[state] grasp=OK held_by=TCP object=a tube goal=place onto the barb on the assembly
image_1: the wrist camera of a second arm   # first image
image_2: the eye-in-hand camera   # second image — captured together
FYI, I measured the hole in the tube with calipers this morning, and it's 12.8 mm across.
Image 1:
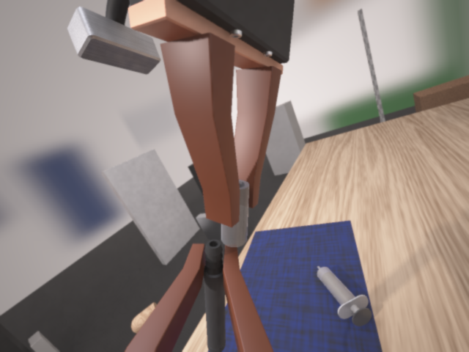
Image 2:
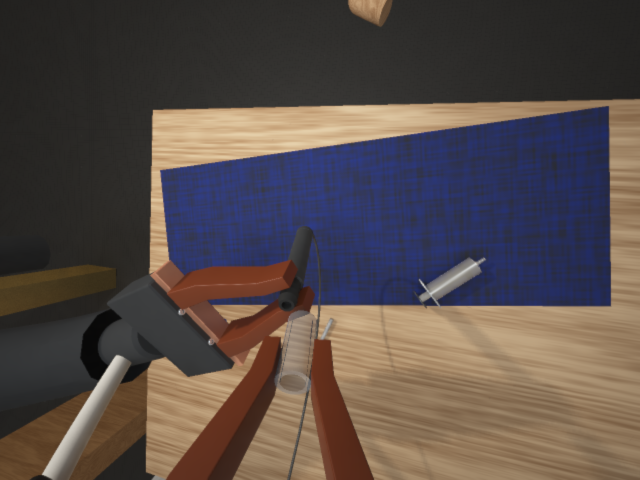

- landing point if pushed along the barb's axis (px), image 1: (234, 240)
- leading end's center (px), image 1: (234, 238)
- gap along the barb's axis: 1.8 mm
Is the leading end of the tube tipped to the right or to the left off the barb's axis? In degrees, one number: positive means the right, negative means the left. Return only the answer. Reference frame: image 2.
0
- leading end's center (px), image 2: (302, 321)
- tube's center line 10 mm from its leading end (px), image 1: (234, 226)
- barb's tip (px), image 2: (286, 305)
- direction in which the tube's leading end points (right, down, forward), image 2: [0.06, -0.45, 0.89]
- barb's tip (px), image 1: (213, 243)
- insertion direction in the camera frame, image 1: [-0.01, 0.94, 0.33]
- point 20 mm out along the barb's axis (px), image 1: (212, 218)
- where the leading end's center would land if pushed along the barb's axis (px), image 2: (303, 319)
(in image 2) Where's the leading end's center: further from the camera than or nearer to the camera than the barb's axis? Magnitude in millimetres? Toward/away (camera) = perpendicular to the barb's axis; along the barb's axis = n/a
further, 8.4 mm
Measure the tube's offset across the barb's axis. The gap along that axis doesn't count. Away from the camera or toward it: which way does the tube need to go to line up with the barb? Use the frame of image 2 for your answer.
toward
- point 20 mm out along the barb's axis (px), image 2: (280, 330)
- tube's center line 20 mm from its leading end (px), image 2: (298, 347)
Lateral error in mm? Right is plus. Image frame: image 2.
11.7 mm
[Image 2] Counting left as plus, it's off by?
-11.7 mm
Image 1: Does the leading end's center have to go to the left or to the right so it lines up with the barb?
left
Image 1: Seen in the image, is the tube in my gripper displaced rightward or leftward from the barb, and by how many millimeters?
Rightward, 14.2 mm
